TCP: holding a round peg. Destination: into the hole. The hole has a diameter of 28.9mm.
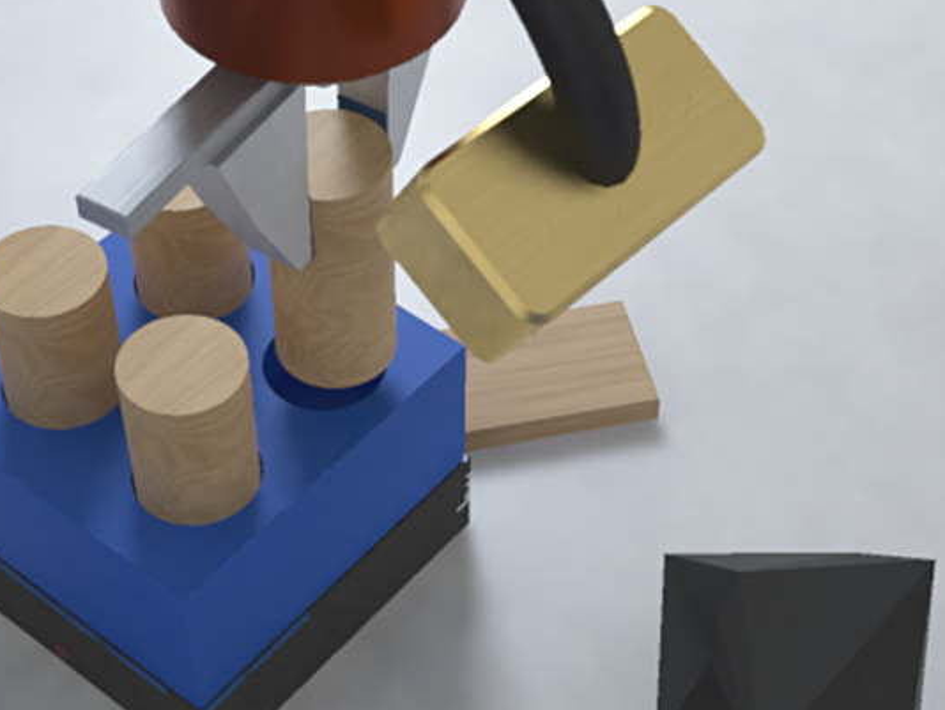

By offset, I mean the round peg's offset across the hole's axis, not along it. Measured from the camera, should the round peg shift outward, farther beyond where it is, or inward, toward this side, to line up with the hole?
Outward
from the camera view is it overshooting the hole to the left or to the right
to the right
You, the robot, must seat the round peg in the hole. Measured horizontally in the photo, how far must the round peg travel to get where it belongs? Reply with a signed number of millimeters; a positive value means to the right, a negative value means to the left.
-3.0 mm
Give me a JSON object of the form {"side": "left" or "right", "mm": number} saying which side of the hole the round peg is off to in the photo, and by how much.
{"side": "right", "mm": 3.0}
